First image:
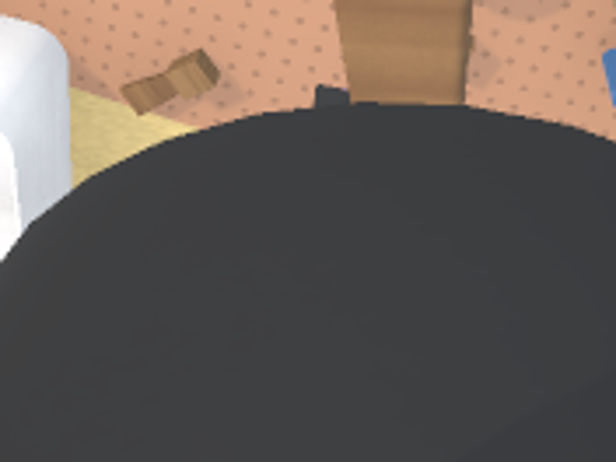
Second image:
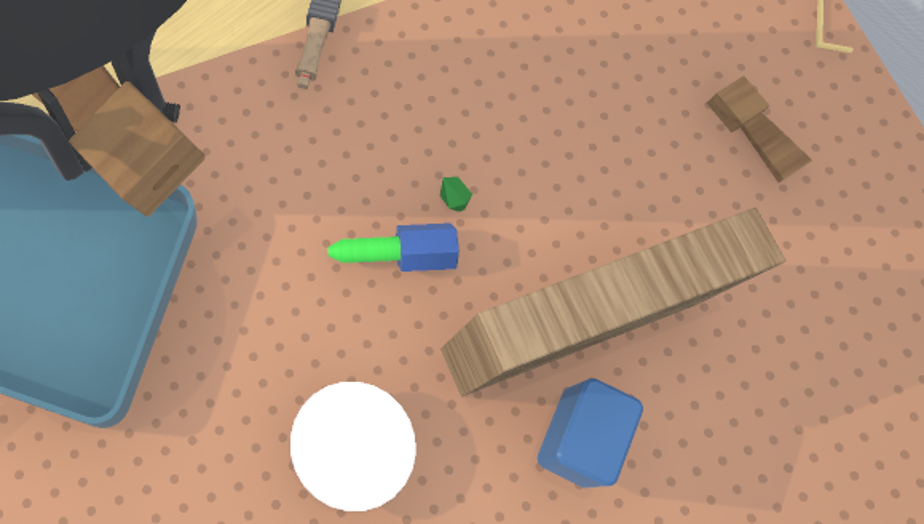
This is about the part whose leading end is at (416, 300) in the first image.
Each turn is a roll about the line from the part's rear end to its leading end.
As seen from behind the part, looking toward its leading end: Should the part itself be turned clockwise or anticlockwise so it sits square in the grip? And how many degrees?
14° anticlockwise
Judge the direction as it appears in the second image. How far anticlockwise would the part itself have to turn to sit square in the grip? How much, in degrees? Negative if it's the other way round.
-14
